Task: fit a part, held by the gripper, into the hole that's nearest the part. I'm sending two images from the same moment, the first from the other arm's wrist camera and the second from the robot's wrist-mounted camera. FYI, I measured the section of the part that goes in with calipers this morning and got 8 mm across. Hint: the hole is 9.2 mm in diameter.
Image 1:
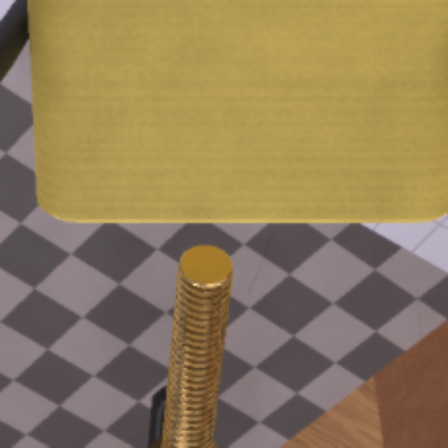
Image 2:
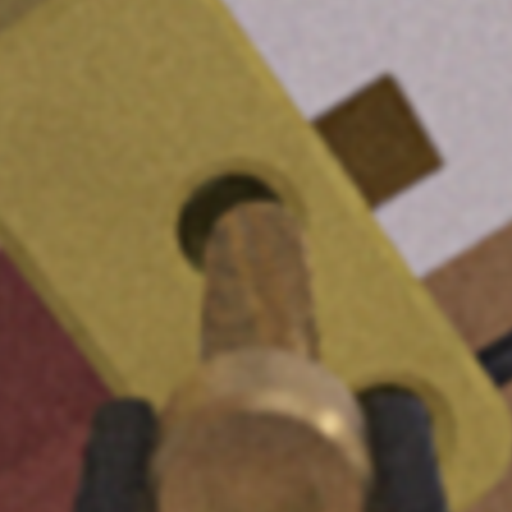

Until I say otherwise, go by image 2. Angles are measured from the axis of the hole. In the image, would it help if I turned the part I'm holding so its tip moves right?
No
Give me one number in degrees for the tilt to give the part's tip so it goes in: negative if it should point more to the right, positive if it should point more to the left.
+11.5°
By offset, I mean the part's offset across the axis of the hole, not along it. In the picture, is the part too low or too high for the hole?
It's too high in the picture.
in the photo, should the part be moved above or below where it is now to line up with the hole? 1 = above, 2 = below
2
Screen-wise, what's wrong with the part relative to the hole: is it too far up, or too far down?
It's too far up on the screen.
